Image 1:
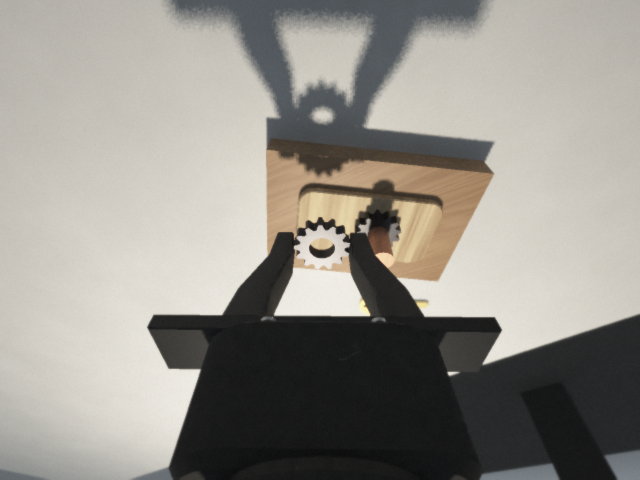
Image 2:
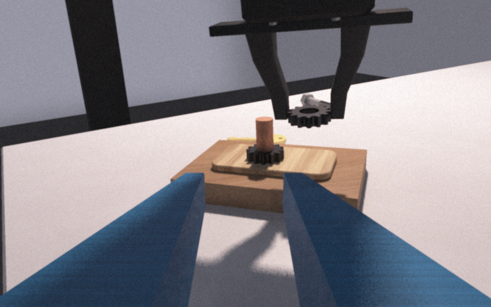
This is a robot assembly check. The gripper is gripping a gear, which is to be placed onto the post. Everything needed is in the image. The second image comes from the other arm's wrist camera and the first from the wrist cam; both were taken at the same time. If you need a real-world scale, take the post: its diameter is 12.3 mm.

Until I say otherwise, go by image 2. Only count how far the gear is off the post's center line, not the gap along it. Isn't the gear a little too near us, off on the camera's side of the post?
Yes

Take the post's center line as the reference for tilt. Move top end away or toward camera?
away

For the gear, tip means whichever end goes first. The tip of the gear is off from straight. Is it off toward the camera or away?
away

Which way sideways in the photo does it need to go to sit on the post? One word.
left

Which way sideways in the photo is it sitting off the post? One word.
right

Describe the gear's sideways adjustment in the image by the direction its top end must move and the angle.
Right, 2°

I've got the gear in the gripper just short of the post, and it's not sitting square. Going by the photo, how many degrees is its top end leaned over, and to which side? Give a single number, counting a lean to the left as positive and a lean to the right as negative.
2°
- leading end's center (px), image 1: (321, 239)
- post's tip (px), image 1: (382, 261)
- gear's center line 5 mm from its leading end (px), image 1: (321, 246)
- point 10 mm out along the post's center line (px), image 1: (384, 274)
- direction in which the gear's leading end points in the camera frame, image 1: [0.01, -0.60, 0.80]
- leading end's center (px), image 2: (309, 121)
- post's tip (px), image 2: (264, 118)
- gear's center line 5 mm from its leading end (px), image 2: (309, 113)
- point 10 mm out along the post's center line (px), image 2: (263, 104)
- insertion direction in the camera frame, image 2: [0.05, 0.94, 0.35]
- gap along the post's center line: 3.6 mm
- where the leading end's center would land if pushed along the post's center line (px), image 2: (309, 126)
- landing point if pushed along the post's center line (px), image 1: (322, 235)

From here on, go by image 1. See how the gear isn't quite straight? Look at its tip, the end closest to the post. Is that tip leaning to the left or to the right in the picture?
Left

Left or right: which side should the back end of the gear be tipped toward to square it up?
Left
